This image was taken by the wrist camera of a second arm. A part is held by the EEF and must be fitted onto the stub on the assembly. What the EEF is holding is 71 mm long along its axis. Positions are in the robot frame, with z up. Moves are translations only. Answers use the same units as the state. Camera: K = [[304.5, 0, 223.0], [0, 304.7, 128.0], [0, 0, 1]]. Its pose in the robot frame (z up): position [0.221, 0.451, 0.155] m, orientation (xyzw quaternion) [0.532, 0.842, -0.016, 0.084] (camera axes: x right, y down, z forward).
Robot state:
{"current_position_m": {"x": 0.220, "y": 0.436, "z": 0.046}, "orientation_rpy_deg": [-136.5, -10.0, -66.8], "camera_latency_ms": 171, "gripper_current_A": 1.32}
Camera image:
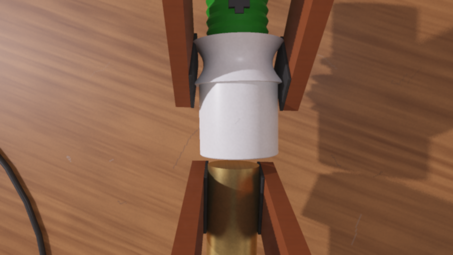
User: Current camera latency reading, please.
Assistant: 171 ms
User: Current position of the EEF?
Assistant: {"x": 0.220, "y": 0.436, "z": 0.046}
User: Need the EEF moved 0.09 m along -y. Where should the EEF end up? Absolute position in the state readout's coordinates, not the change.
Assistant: {"x": 0.220, "y": 0.346, "z": 0.046}
